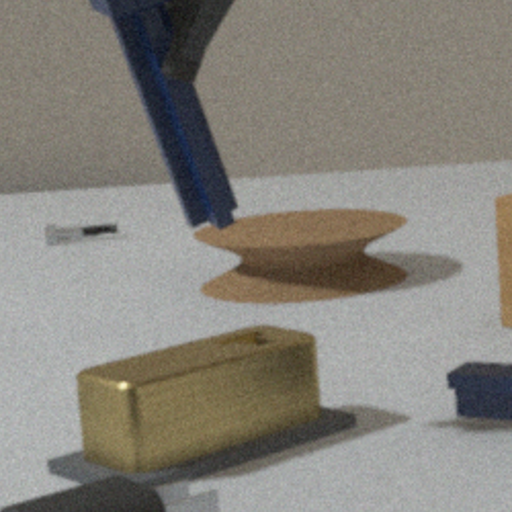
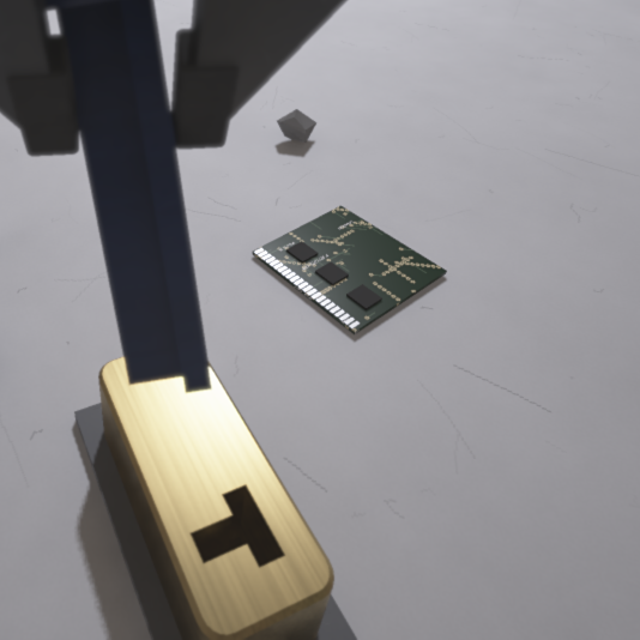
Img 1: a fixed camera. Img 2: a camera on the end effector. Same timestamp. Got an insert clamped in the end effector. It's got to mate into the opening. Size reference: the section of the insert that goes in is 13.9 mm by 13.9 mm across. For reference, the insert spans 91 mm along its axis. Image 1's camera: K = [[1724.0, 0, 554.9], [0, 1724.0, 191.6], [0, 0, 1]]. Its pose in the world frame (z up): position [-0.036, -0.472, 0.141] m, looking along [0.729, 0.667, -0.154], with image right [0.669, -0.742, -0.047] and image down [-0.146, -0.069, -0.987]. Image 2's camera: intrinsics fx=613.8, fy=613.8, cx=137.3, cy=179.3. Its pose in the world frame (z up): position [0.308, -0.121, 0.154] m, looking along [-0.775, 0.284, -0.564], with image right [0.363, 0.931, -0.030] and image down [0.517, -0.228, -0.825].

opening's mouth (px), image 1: x=250, y=340
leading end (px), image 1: x=219, y=220
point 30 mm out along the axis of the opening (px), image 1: x=242, y=236
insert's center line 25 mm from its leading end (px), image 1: x=188, y=137
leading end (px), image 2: x=168, y=371
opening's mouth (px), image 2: x=231, y=532
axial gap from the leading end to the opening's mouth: 37.2 mm
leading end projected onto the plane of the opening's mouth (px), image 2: x=168, y=486
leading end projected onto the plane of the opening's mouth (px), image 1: x=229, y=353
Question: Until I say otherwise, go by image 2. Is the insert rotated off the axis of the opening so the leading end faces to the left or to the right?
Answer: right
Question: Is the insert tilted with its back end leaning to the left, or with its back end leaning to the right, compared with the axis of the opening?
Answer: left
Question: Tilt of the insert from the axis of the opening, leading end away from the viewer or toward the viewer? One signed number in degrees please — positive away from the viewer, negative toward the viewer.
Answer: -16
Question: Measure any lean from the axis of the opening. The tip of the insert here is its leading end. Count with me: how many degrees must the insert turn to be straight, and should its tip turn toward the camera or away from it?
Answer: 16 degrees, away from the camera.
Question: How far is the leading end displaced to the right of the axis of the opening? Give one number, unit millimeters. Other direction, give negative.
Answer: -13.1
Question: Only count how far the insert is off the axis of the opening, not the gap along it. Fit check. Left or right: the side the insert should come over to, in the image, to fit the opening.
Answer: Right
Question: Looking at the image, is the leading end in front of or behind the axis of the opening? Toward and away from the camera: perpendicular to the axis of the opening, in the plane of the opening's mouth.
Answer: behind
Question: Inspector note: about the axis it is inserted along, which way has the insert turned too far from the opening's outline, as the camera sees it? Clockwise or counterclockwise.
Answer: clockwise
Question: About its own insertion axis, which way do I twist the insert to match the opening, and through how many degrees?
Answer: Counterclockwise, through 19 degrees.
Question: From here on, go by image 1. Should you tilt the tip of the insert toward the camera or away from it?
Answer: toward
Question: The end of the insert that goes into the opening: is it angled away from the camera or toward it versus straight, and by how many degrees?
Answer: Away from the camera, 12°
